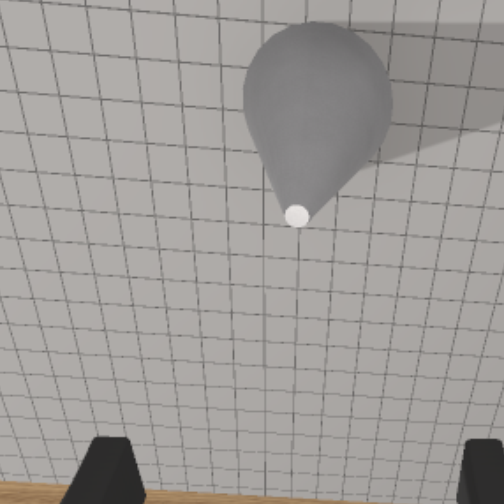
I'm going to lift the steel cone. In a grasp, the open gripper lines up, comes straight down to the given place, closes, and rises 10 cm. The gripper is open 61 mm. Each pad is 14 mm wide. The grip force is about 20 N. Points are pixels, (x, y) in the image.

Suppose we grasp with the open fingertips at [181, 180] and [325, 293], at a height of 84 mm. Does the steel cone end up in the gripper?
No
